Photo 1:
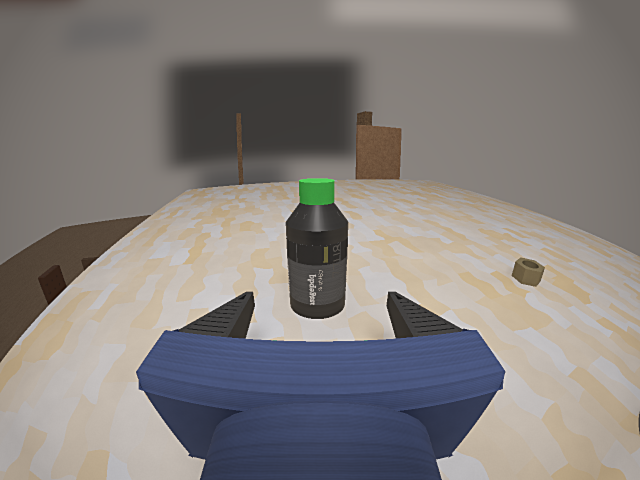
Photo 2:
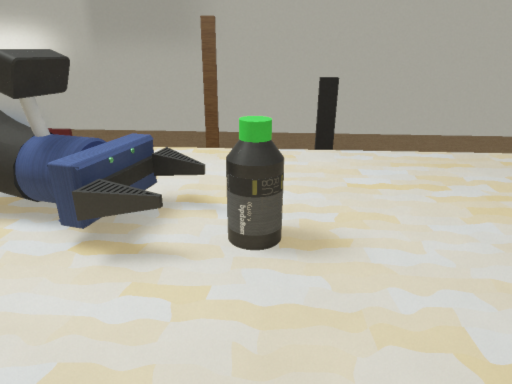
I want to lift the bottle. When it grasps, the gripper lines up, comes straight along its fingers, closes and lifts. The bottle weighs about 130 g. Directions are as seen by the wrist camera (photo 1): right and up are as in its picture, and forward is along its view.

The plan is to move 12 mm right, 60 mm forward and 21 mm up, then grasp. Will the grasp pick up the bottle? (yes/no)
yes

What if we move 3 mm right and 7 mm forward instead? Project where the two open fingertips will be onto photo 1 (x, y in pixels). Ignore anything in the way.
[261, 296] and [389, 296]

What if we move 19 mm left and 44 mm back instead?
[198, 315] and [372, 320]

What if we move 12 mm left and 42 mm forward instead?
[252, 287] and [359, 287]

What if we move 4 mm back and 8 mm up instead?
[252, 287] and [389, 286]

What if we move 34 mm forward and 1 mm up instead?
[264, 287] and [376, 287]

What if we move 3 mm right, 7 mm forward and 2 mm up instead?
[261, 294] and [389, 293]

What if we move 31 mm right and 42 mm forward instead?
[305, 288] and [410, 286]
